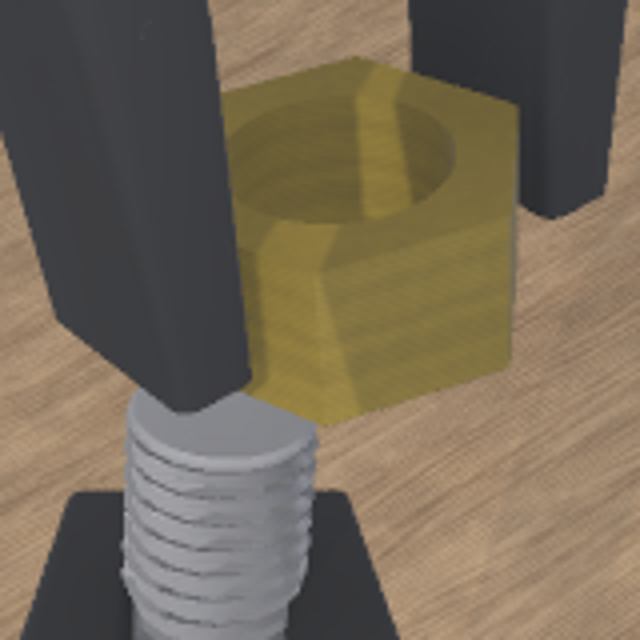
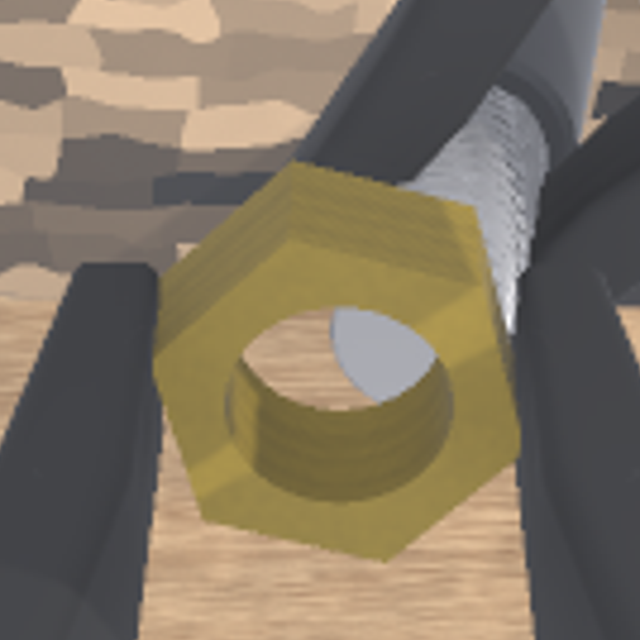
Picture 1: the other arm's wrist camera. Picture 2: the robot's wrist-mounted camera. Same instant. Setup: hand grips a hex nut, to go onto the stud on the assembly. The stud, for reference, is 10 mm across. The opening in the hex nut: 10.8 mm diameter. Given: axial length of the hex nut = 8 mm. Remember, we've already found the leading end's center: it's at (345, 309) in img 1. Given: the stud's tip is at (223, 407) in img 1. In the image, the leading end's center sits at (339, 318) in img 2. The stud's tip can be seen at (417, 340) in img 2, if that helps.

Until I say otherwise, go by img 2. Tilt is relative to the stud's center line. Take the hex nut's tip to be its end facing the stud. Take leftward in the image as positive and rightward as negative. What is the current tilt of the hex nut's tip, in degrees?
8.9°

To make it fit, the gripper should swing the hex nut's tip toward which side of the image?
Right

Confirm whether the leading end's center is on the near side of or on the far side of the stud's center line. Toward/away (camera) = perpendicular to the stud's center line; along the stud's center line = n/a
Near side

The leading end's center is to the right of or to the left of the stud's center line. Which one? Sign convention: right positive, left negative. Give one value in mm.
-4.2

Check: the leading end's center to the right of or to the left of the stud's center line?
Left
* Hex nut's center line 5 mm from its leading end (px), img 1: (340, 222)
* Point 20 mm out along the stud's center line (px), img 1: (242, 37)
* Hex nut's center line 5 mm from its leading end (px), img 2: (339, 369)
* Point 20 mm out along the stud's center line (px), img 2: (360, 551)
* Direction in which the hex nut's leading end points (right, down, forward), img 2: [-0.01, -0.47, 0.88]
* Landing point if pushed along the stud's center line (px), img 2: (362, 250)
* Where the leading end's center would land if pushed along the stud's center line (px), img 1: (334, 437)
